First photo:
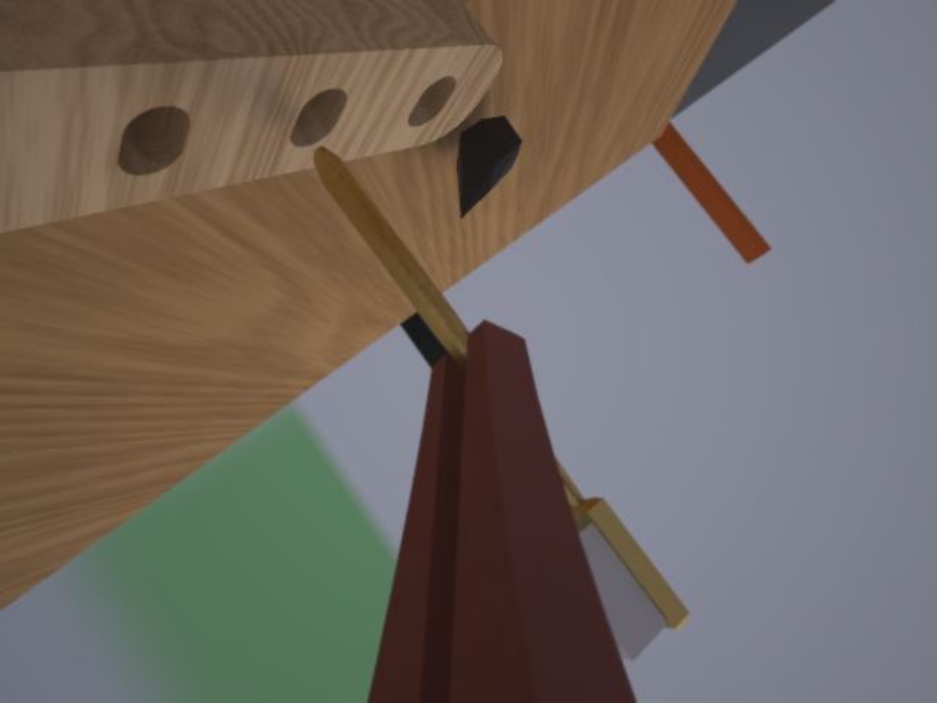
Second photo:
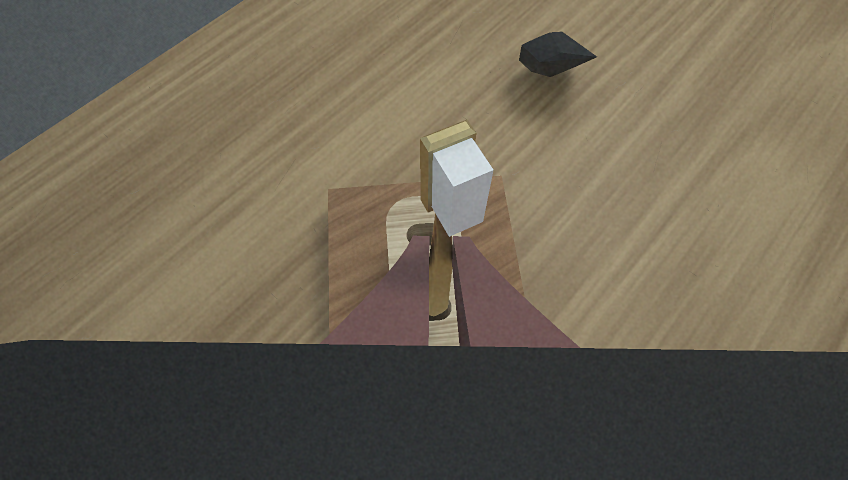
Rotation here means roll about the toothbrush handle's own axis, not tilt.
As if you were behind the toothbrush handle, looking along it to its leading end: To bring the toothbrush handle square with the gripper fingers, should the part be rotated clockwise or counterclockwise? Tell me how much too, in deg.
Clockwise, 27 degrees
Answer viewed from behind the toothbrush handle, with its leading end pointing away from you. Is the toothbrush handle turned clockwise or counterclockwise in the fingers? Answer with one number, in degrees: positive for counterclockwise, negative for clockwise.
27
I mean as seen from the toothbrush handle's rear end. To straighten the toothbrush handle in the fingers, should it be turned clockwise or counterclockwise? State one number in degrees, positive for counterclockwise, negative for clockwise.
-27
